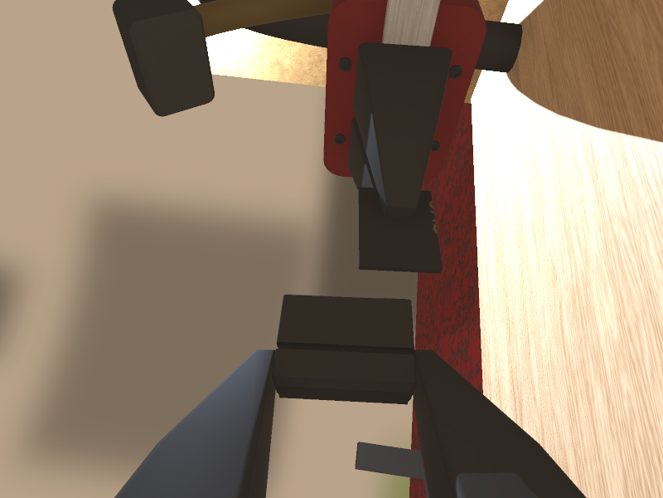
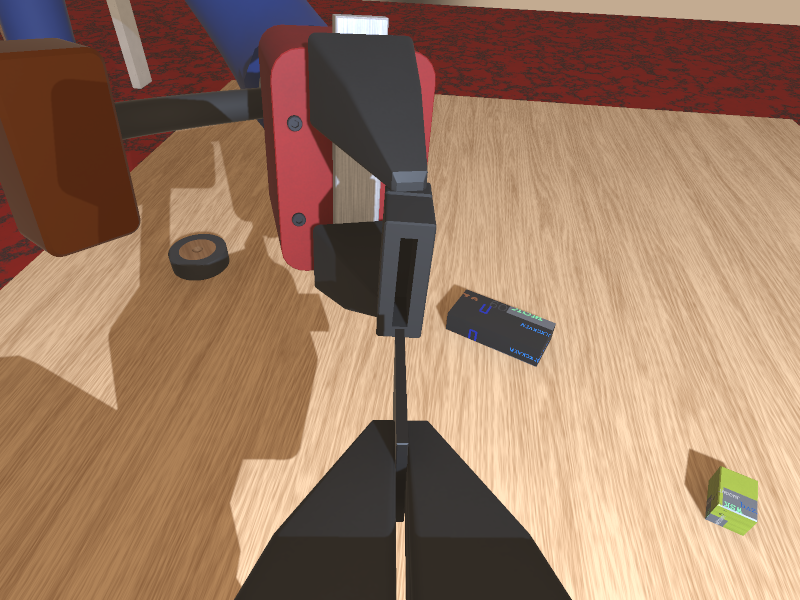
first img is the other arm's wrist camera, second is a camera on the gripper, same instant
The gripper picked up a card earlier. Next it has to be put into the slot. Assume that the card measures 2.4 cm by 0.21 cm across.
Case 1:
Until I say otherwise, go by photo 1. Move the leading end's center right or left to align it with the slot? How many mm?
15.0 mm left
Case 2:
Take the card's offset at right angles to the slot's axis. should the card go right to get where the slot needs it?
no
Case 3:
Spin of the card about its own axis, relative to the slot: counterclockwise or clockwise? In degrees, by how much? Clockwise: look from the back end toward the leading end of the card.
3° counterclockwise
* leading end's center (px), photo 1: [400, 269]
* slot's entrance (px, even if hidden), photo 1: [346, 307]
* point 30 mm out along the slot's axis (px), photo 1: [350, 223]
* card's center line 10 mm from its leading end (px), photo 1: [398, 242]
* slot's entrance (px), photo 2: [404, 285]
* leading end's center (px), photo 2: [398, 368]
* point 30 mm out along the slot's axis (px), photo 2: [406, 375]
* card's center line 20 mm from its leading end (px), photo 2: [399, 435]
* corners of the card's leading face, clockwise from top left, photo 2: [395, 328], [404, 328], [401, 403], [392, 403]
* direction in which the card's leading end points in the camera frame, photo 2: [-0.01, -0.58, 0.81]
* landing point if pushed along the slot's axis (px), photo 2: [397, 332]
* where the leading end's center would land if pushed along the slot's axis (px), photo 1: [402, 308]
